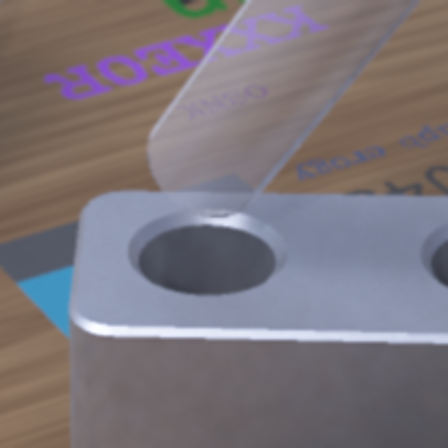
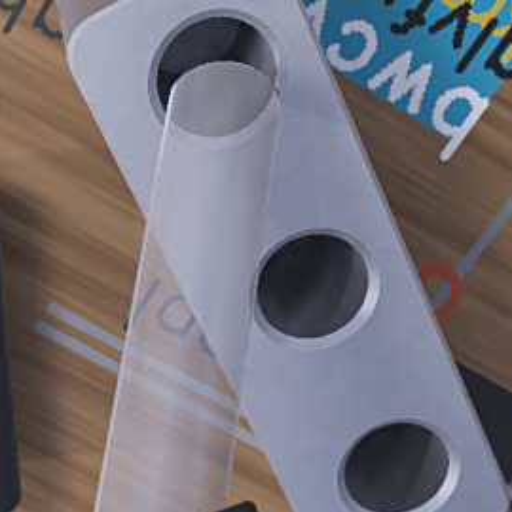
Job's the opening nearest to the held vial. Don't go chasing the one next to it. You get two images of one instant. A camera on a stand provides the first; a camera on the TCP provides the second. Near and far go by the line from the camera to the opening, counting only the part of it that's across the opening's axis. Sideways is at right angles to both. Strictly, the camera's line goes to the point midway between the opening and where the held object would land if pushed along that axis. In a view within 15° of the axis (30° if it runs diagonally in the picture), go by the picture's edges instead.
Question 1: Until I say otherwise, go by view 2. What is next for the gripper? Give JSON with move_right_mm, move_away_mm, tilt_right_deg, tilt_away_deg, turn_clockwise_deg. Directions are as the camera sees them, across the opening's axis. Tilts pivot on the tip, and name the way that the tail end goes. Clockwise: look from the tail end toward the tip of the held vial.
{"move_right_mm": 0.1, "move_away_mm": 0.9, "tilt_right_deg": 26, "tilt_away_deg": -24, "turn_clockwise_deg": 0}
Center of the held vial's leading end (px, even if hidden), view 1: (202, 166)
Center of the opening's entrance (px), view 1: (207, 251)
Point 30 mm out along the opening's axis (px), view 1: (212, 40)
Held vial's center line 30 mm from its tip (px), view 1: (303, 37)
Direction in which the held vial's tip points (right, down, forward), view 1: [-0.28, 0.37, 0.88]
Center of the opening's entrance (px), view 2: (217, 80)
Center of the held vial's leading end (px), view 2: (226, 98)
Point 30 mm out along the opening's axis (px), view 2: (247, 139)
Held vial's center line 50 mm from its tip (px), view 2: (177, 401)
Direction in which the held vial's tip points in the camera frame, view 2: [0.19, -0.88, 0.43]
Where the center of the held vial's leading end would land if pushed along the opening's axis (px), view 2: (214, 75)
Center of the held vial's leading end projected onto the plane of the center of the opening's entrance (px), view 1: (200, 251)
